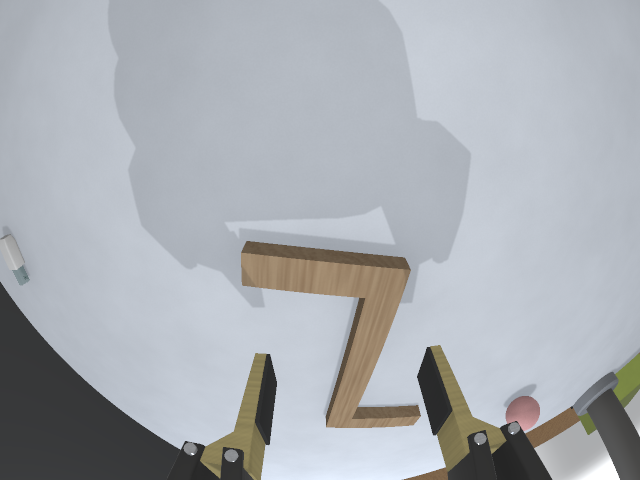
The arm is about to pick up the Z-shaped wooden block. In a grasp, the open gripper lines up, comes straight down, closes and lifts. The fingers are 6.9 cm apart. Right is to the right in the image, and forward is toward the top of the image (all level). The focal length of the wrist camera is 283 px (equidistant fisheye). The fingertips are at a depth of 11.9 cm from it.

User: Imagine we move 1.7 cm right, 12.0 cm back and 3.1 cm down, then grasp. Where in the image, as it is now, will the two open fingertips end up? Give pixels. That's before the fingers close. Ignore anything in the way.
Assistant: (315, 422) and (396, 417)

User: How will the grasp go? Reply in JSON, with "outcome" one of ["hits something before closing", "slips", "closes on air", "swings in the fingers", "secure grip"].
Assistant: {"outcome": "hits something before closing"}

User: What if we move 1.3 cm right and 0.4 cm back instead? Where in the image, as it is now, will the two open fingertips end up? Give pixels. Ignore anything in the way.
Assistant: (302, 374) and (443, 364)

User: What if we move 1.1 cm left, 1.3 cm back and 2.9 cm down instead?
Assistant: (263, 341) and (384, 338)

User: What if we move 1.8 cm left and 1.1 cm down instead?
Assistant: (241, 349) and (381, 348)
